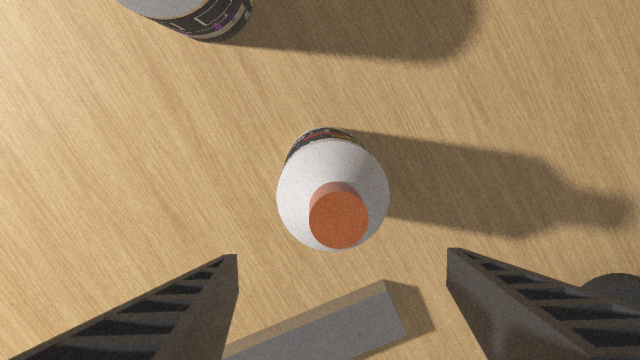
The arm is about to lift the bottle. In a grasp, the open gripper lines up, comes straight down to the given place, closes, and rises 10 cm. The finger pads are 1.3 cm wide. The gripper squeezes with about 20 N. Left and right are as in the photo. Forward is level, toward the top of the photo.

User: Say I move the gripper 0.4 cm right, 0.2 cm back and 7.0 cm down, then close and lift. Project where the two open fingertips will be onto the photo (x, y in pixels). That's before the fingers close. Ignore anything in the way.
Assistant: (268, 220) and (412, 216)

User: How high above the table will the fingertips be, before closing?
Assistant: 15.1 cm

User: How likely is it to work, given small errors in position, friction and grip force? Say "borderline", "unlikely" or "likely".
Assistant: likely

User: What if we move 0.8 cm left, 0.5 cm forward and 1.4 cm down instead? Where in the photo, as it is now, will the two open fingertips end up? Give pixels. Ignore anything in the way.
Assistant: (220, 244) and (412, 239)

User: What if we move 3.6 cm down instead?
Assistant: (251, 238) and (420, 233)

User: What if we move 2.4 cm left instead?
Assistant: (163, 273) and (373, 267)

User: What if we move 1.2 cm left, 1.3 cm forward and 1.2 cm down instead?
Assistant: (208, 225) and (405, 220)

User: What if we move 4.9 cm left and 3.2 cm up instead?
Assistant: (28, 324) and (297, 315)

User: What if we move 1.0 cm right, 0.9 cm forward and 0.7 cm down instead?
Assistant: (268, 239) and (470, 234)

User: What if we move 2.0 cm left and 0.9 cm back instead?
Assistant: (177, 298) and (385, 292)

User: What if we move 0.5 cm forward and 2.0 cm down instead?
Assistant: (245, 239) and (431, 234)
